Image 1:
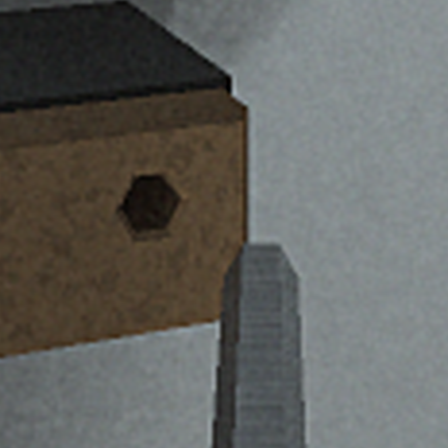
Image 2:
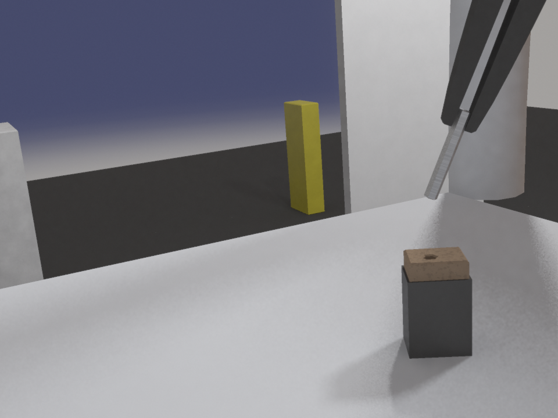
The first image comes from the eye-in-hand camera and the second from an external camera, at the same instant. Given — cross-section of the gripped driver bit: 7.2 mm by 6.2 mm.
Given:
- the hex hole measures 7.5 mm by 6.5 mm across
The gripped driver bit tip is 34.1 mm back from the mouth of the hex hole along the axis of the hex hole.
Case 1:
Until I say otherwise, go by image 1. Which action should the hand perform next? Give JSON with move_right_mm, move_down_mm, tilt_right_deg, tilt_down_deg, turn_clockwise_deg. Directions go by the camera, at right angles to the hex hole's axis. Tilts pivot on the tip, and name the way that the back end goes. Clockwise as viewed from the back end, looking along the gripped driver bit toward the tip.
{"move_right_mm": 0.1, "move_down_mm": 4.3, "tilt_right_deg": 22, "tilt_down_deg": 1, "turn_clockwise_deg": -1}
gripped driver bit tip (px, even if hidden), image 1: (261, 275)
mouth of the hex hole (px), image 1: (153, 204)
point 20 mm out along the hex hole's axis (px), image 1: (212, 267)
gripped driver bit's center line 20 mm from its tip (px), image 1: (259, 363)
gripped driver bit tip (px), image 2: (430, 197)
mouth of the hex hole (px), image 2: (429, 256)
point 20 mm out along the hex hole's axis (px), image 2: (429, 221)
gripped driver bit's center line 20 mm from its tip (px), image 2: (444, 162)
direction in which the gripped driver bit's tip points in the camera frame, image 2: [-0.30, 0.91, 0.29]
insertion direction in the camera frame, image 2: [0.07, 0.96, 0.26]
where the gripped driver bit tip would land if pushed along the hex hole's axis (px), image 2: (431, 259)
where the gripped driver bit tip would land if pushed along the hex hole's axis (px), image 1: (152, 167)
